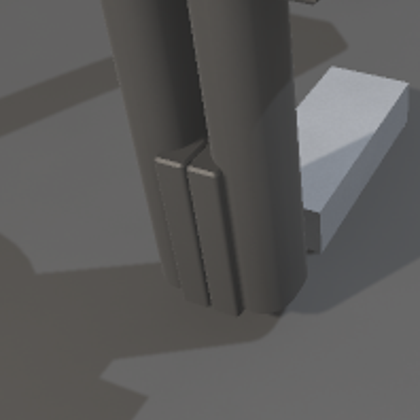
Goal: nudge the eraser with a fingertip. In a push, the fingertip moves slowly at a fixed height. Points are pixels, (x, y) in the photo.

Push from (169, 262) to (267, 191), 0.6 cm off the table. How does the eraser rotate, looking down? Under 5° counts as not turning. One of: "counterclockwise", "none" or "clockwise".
none
